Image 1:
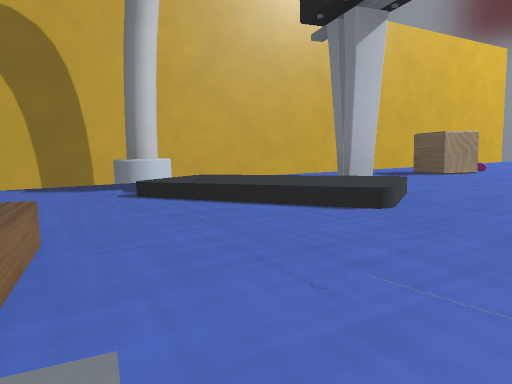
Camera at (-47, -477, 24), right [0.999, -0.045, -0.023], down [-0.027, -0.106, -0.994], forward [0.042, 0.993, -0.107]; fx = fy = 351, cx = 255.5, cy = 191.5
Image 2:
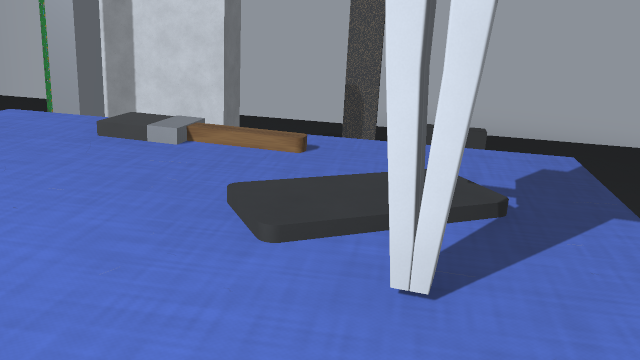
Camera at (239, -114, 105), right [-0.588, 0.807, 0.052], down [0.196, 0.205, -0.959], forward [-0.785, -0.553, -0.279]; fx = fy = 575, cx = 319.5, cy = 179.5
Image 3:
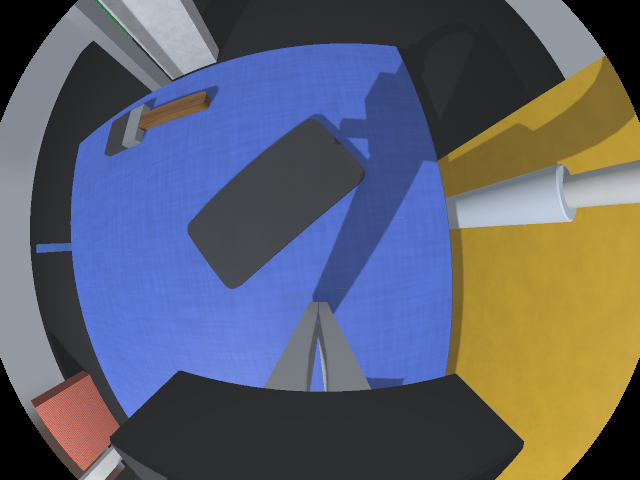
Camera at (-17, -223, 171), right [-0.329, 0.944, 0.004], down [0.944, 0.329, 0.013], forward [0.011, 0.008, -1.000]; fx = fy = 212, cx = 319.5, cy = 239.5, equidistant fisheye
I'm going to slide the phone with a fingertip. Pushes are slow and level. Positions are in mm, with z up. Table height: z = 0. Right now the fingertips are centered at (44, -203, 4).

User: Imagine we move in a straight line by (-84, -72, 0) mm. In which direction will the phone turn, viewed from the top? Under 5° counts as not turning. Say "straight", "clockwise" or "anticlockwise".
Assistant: straight

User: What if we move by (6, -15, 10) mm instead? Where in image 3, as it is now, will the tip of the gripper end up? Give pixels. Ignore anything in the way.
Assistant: (297, 319)

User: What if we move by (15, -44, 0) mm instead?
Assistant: (262, 312)

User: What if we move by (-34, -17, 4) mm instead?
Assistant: (311, 270)
